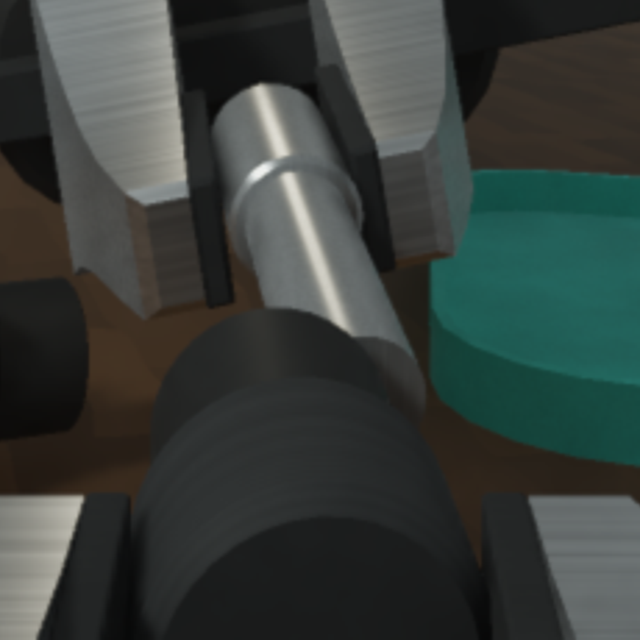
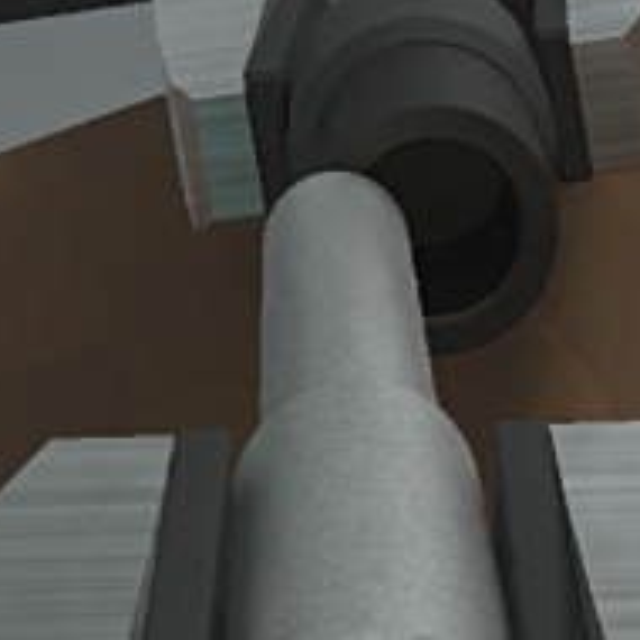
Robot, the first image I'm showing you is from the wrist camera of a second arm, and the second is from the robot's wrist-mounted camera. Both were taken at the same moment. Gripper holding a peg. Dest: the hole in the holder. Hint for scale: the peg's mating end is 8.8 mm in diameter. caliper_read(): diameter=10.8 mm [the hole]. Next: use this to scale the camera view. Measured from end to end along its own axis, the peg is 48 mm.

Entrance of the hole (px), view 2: (434, 231)
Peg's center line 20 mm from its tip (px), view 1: (313, 268)
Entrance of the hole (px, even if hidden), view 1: (270, 427)

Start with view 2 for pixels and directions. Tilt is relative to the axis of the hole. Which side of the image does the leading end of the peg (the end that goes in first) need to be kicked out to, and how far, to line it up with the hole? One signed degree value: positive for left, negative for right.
-1.5°

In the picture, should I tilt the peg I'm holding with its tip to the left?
No
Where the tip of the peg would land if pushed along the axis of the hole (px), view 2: (335, 237)
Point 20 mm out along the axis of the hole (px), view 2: (458, 403)
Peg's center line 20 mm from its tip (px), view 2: (347, 407)

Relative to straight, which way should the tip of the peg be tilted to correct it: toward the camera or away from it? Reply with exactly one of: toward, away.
toward

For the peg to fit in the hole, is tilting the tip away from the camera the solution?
No
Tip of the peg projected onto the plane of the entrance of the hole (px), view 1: (363, 409)
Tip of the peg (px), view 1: (360, 402)
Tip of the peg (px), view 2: (335, 244)
